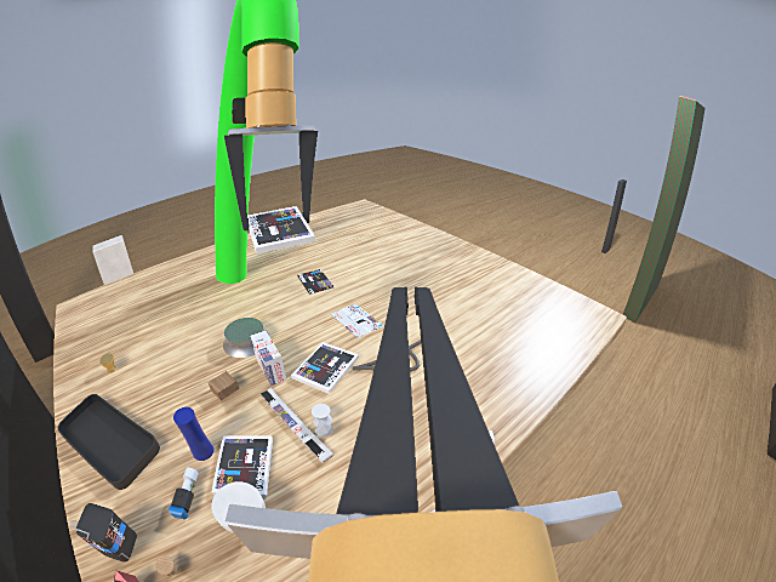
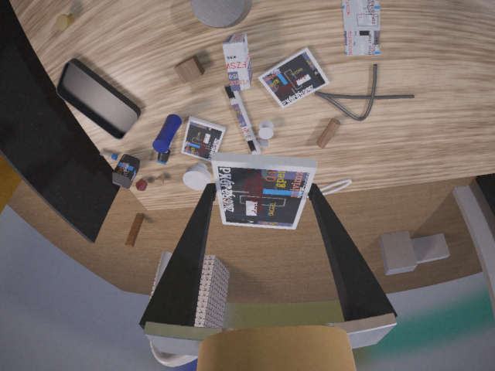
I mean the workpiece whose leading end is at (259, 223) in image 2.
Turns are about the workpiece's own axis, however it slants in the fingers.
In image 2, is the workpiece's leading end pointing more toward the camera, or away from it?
Away

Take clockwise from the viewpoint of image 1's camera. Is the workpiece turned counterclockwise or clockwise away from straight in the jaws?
Counterclockwise
